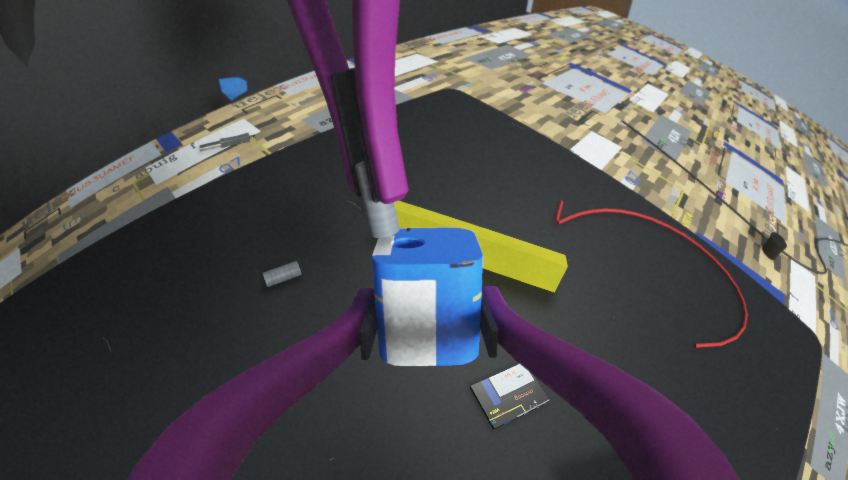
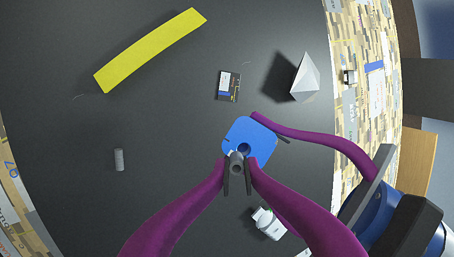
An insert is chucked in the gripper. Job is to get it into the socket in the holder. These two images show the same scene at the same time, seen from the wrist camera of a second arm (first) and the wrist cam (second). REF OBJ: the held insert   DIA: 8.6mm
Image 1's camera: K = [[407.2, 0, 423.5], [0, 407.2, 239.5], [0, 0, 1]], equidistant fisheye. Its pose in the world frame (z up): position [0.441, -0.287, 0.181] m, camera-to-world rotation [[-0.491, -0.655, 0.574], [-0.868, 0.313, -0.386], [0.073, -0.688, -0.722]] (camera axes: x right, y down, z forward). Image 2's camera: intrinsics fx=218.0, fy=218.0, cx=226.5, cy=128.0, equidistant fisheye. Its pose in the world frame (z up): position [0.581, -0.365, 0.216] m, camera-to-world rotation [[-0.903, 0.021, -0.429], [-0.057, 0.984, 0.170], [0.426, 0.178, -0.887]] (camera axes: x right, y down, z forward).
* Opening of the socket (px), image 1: (408, 242)
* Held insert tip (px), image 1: (384, 231)
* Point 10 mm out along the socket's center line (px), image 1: (407, 208)
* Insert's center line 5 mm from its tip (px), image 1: (381, 215)
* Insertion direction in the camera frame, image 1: [0.02, 0.95, 0.31]
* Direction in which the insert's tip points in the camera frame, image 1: [0.16, 0.91, 0.39]
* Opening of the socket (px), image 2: (243, 149)
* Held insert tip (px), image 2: (236, 157)
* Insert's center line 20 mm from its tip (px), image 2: (236, 168)
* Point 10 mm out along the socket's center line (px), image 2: (244, 151)
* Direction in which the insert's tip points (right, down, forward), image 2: [0.03, -0.18, 0.98]
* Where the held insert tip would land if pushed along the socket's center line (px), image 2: (236, 156)
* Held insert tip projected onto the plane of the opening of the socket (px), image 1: (385, 241)

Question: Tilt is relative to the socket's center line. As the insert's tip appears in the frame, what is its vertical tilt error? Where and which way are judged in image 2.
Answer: Tip tilted up

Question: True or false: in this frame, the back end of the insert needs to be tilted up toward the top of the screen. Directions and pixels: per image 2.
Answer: True

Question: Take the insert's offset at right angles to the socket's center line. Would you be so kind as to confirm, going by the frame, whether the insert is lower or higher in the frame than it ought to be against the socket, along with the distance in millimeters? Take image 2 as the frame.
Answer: Lower, 4.7 mm

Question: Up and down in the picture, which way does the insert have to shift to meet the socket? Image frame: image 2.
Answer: Up

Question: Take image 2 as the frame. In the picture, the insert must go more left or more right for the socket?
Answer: More right

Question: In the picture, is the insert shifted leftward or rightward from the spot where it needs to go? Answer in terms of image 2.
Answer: It's shifted leftward.

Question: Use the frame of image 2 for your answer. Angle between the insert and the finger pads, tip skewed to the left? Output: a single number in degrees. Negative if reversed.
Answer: 0

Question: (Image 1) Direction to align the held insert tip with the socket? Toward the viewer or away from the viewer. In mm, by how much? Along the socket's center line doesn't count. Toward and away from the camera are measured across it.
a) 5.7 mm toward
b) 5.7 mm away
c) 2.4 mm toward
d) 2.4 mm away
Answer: c

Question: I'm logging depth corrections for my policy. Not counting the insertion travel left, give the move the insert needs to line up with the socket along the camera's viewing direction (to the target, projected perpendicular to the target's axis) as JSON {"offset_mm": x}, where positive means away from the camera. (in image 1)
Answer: {"offset_mm": -2.4}

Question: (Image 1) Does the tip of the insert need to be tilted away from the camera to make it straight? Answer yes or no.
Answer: no
